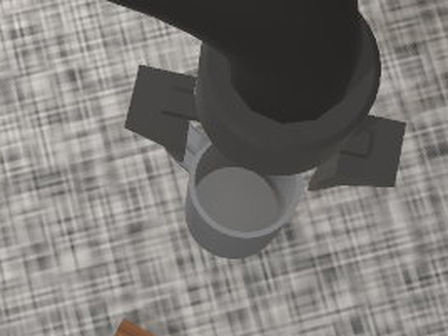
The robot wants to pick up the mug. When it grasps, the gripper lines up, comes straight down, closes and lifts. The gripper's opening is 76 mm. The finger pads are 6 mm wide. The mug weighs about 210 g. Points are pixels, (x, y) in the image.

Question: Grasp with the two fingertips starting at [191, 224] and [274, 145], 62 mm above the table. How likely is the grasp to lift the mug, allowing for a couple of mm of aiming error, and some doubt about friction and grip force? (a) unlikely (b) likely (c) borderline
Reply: b
